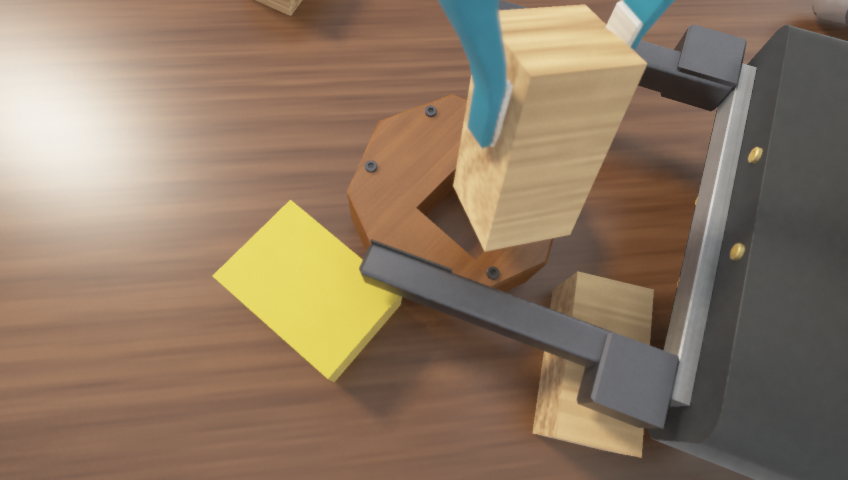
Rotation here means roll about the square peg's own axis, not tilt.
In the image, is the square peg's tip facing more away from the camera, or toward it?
Away
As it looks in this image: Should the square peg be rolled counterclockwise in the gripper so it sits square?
Yes
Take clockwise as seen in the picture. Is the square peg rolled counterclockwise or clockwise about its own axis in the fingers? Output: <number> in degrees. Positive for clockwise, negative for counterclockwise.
11.0
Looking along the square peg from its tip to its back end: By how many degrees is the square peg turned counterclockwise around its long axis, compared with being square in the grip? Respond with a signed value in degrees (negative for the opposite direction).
11.0
